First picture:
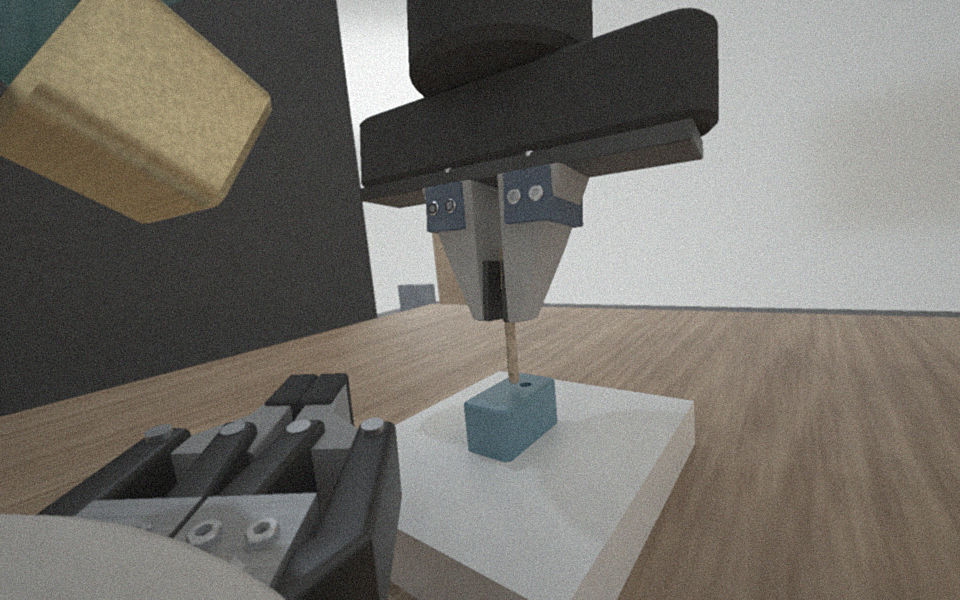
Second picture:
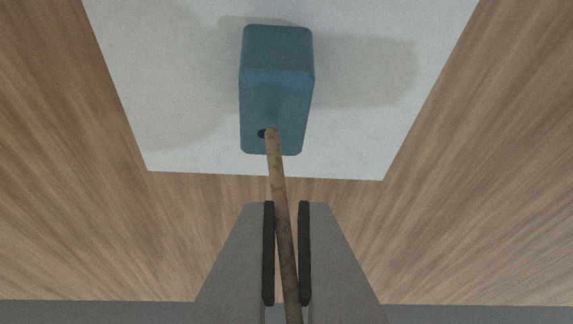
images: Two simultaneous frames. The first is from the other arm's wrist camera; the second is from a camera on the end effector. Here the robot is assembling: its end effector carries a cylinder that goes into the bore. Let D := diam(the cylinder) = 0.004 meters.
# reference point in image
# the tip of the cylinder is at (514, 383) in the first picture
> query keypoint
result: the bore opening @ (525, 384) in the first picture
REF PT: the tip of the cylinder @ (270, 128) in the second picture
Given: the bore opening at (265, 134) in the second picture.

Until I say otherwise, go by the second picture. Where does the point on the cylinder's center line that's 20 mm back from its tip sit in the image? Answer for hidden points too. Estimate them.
(279, 197)

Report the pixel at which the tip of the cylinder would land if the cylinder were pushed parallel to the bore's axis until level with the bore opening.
(270, 123)

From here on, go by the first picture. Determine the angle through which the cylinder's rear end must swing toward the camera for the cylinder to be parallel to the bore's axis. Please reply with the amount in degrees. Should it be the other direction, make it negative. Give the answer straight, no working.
+15

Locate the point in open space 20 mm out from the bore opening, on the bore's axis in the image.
(521, 332)

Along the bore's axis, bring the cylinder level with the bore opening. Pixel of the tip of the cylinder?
(514, 388)

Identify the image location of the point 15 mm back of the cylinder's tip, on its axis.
(511, 343)

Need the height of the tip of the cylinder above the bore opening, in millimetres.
1.8 mm

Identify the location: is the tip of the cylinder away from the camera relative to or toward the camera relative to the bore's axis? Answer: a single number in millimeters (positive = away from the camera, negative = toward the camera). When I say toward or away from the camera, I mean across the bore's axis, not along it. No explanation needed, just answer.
-3.4

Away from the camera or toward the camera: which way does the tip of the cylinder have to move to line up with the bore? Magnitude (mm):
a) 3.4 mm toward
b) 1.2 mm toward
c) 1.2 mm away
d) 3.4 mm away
d

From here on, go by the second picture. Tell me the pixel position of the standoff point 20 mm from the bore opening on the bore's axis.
(263, 194)

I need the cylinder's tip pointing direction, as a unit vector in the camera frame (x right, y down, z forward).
[-0.12, -0.93, 0.35]

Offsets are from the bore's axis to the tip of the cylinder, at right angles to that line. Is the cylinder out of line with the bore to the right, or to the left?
right

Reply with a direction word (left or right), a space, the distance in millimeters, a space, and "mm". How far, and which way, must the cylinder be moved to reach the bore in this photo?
left 1.5 mm
